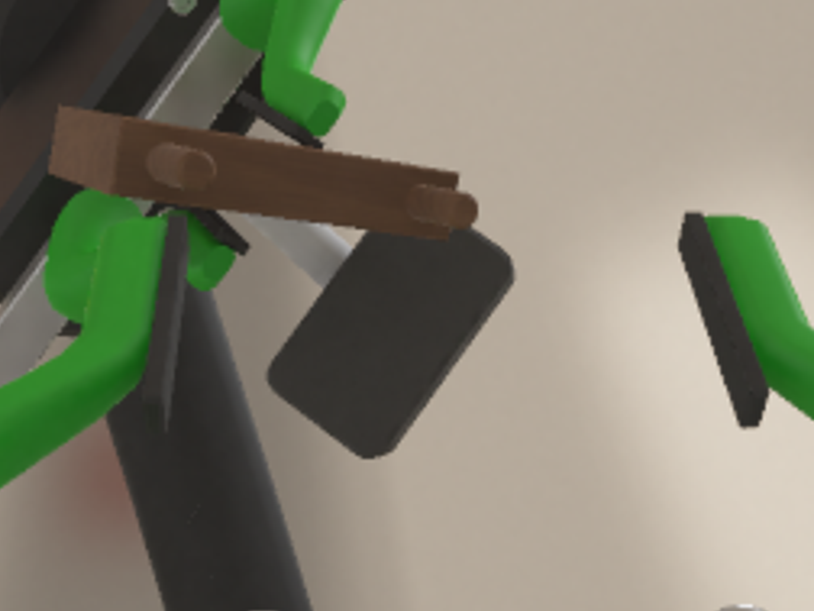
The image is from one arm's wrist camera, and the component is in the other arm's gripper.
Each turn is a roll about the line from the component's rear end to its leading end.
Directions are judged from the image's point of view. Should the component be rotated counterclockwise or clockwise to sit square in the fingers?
Clockwise
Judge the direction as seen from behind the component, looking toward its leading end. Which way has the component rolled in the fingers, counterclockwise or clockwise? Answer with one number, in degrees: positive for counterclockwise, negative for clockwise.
-24.7
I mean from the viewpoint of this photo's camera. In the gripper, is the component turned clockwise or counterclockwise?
Counterclockwise
